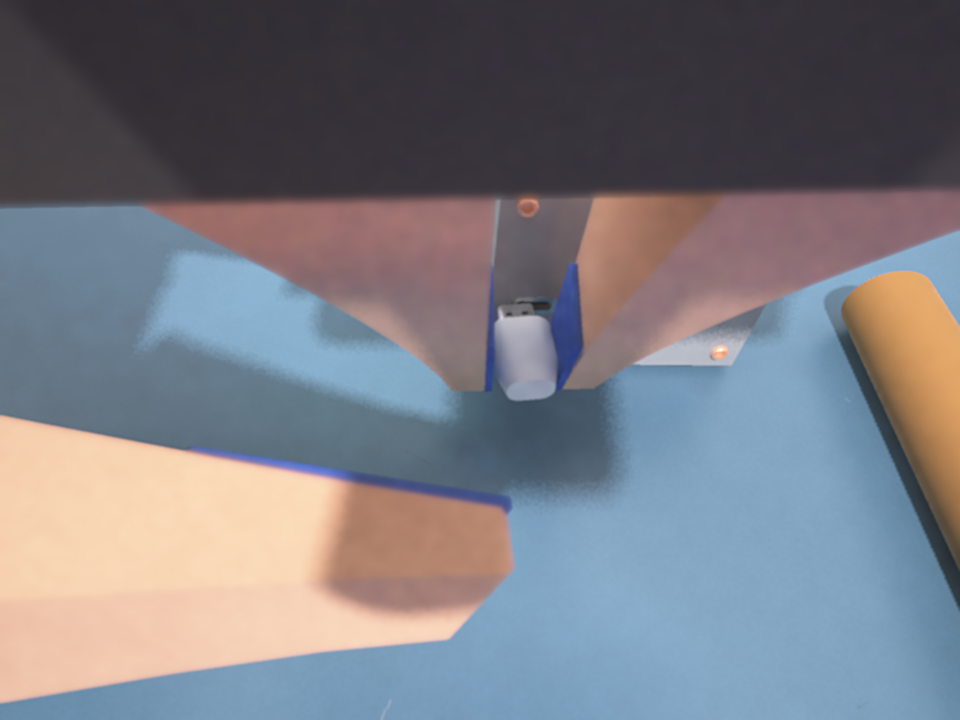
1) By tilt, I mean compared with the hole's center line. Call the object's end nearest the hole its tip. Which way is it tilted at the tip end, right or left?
left

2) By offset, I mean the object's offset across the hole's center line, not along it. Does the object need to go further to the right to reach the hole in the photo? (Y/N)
Y

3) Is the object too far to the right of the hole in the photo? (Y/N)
N

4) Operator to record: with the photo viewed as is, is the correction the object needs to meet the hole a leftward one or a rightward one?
Rightward

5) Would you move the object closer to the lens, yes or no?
No

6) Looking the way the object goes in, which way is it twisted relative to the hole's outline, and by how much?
Counterclockwise, 4.3°

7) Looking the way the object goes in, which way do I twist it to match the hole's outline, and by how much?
Clockwise, 4.3°
